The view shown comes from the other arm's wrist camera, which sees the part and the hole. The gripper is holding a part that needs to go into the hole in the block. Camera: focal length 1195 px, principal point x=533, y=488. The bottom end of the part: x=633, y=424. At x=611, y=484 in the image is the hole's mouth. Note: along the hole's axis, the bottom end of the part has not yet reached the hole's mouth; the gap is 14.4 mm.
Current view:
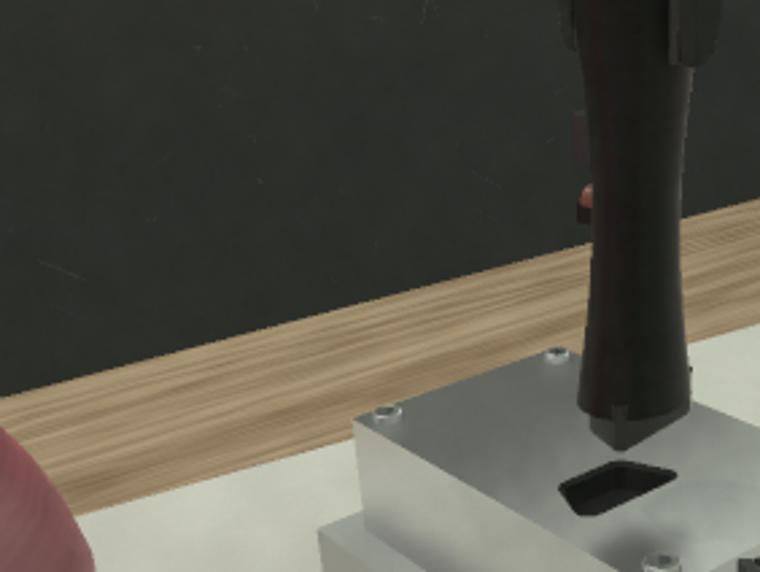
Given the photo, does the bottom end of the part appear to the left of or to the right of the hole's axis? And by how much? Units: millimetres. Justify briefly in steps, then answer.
Leading end at x=633, y=424, hole at x=611, y=484
Gap along the axis ≈ 14.4 mm
Pushed straight in, it lands at x=633, y=495
Its miss has a component of 22.0 px to the right
Scale that way ≈ 5.4 px/mm
Offset = 22.0 / 5.4 = 4.1 mm
=> Right, 4.1 mm

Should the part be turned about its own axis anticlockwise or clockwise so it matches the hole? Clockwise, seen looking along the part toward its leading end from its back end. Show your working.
Across its leading end, its midline runs from x=611, y=417 to x=656, y=432
Matched to the hole, that would run from x=614, y=416 to x=654, y=434
So it's rolled about 9° anticlockwise
=> Clockwise

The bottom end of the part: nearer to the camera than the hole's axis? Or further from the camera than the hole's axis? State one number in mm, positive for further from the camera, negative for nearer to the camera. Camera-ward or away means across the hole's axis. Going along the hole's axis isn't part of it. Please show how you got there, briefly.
Leading end at x=633, y=424, hole at x=611, y=484
Gap along the axis ≈ 14.4 mm
Pushed straight in, it lands at x=633, y=495
Its miss has a component of 11.5 px nearer to the camera
Scale that way ≈ 2.58 px/mm
Offset = 11.5 / 2.58 = 4.5 mm
=> -4.5
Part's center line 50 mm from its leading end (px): x=637, y=139
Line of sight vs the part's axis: 64°
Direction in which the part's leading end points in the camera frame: [0.03, 0.88, 0.48]
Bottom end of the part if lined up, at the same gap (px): x=611, y=414
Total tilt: 0°
